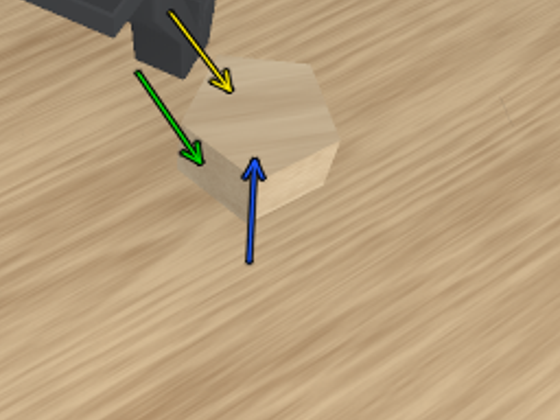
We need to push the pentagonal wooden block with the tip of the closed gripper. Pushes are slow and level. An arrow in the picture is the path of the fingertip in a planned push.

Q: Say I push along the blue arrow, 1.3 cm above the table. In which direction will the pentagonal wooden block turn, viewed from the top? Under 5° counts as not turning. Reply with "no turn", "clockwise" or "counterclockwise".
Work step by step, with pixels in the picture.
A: The push goes from (249, 261) to (254, 160).
In the picture, it goes mostly up.
The center of mass is at (255, 134). Projected to the push's height, it's at (257, 127).
The push's line passes through the center of mass.
Pushing up, through the center of mass, slides it with almost no turn.
Answer: no turn
